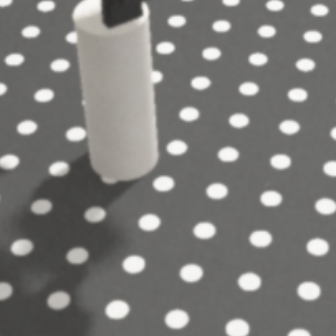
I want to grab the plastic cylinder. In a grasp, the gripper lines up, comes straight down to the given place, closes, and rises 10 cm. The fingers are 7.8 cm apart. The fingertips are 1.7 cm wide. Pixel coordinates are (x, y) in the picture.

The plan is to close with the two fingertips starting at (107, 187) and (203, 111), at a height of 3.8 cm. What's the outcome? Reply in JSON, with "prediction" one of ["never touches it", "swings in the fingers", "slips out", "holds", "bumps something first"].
{"prediction": "never touches it"}
